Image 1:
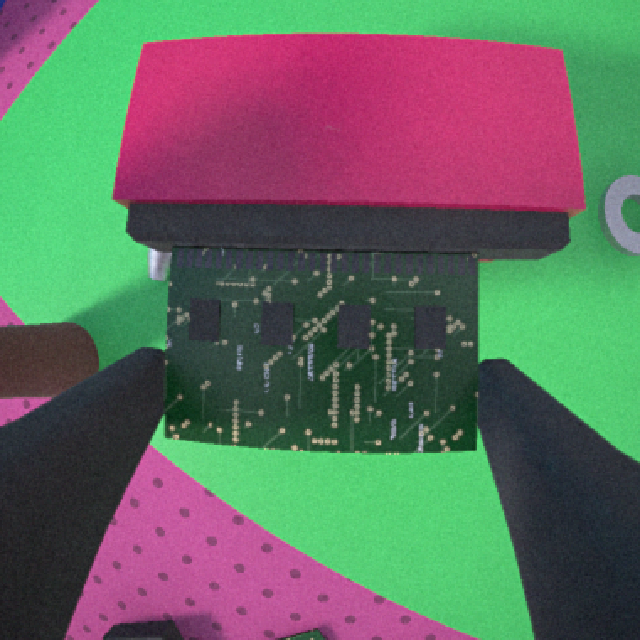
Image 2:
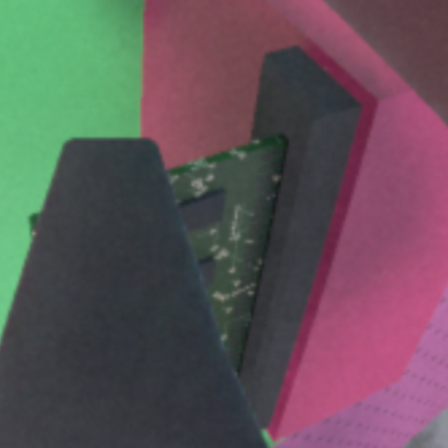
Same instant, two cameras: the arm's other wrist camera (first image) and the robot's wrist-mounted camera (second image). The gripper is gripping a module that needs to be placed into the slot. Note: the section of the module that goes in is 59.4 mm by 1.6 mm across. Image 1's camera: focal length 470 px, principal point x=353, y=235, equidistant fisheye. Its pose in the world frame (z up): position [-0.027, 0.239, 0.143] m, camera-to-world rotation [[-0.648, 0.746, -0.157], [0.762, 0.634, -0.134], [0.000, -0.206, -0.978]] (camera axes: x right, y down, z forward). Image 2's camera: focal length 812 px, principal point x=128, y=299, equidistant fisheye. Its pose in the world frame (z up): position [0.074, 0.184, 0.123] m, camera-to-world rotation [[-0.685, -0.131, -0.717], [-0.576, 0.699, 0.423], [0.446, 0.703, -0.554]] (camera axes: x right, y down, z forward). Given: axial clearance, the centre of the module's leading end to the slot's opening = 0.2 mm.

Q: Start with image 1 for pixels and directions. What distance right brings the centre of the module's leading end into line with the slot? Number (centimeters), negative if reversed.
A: 0.0

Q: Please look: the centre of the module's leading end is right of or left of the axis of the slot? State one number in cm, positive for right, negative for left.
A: 0.0

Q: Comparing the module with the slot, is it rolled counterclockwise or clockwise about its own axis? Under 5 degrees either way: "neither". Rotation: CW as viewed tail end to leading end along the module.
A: neither

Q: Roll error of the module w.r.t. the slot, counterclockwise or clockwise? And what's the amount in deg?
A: 0.0 degrees

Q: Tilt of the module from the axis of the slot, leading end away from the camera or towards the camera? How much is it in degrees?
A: 0.0 degrees

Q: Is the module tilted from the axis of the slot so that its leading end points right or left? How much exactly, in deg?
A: 0.0 degrees
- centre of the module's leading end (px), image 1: x=322, y=251
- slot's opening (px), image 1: x=323, y=250
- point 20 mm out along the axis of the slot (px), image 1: x=320, y=357
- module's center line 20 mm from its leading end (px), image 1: x=318, y=358
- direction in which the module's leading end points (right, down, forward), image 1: [0.02, -0.98, 0.21]
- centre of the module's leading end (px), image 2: x=256, y=274
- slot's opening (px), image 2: x=257, y=275
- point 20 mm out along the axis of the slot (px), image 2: x=150, y=317
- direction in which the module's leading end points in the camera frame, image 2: [0.89, -0.34, 0.29]
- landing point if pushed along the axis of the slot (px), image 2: x=257, y=274
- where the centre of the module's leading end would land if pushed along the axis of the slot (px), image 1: x=322, y=250
